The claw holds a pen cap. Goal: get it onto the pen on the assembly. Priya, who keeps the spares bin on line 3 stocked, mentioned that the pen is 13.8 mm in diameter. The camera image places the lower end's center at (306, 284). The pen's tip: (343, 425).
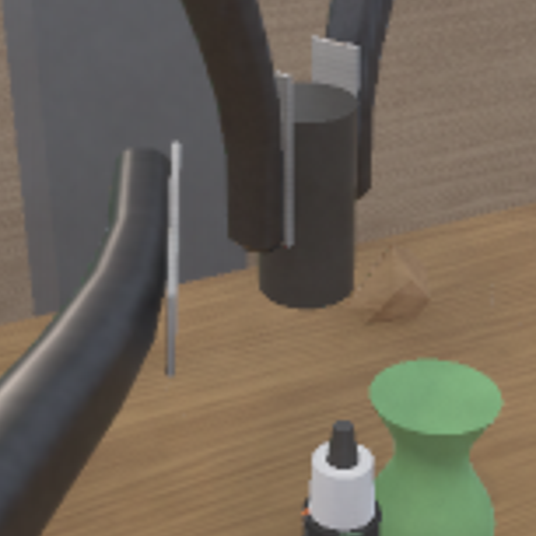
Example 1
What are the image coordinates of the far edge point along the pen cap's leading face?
(307, 259)
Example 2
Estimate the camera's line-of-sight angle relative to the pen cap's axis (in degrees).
58°
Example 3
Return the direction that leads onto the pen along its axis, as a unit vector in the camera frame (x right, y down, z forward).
[0.02, 0.91, 0.41]
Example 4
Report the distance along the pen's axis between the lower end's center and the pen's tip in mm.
30.3 mm
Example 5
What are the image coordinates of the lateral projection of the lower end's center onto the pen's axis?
(346, 295)
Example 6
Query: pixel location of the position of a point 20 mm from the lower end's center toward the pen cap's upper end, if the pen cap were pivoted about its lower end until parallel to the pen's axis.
(306, 191)
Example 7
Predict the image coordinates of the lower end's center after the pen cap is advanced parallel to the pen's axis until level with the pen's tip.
(305, 412)
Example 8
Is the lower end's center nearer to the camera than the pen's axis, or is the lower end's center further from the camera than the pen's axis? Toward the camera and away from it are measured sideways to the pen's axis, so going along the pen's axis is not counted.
further
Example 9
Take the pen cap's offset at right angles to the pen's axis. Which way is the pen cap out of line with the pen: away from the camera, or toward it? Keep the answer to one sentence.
It is out of line away from the camera.
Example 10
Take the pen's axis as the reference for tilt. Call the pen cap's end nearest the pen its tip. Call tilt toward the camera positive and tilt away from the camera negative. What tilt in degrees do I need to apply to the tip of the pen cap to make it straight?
+3°
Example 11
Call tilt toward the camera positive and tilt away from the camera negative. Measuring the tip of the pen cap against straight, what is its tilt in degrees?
-3°
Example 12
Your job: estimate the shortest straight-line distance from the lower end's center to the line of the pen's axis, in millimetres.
8.7 mm
